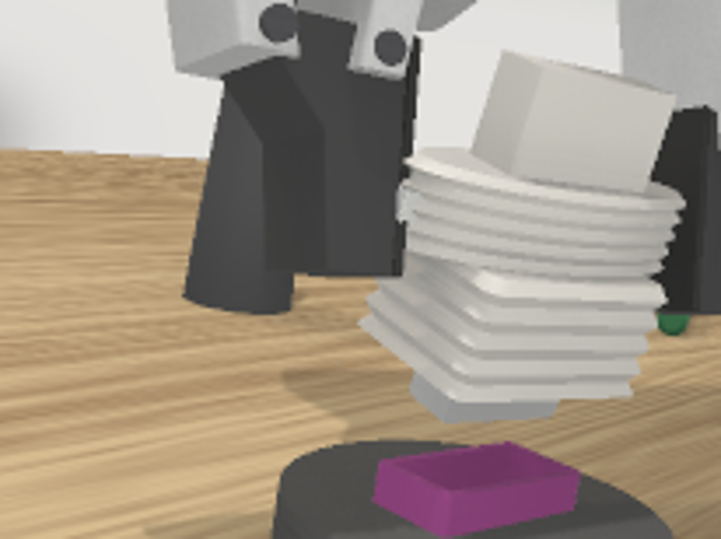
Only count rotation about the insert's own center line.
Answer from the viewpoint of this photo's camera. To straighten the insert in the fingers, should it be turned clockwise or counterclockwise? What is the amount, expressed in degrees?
clockwise, 8.3°
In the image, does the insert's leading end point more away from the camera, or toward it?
away
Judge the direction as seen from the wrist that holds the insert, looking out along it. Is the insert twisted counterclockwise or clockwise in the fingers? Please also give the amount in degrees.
counterclockwise, 8.3°
